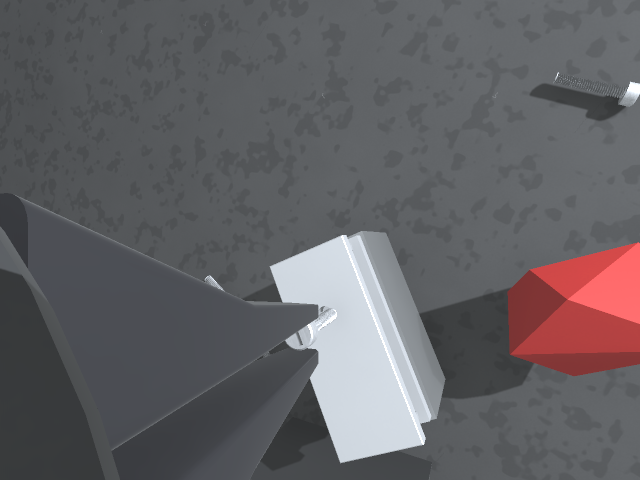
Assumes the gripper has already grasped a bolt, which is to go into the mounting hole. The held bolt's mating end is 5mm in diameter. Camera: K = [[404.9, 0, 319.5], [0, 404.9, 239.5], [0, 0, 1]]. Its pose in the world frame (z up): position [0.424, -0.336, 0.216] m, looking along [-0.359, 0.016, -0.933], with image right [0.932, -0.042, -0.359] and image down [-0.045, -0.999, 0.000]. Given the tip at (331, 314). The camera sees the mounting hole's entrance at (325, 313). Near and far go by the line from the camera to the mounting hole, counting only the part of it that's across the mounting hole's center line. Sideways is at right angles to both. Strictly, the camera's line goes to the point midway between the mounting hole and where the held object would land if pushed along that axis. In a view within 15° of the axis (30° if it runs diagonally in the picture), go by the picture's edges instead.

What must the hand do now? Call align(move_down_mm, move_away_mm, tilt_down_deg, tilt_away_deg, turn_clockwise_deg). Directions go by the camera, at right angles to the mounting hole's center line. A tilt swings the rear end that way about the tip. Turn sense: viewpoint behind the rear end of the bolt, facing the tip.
align(-1.3, 2.4, -1, 2, 0)
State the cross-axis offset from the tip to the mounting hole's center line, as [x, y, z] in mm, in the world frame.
[-2.8, 0.1, 0.0]
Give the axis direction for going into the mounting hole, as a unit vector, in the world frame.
[0.00, 0.00, -1.00]
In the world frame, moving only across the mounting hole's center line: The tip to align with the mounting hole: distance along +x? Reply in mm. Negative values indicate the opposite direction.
-2.8
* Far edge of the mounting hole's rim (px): (318, 317)
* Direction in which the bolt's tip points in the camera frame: [0.33, 0.00, 0.95]
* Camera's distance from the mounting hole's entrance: 15.3 cm
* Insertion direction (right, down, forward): [0.36, 0.00, 0.93]
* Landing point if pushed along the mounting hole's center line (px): (332, 314)
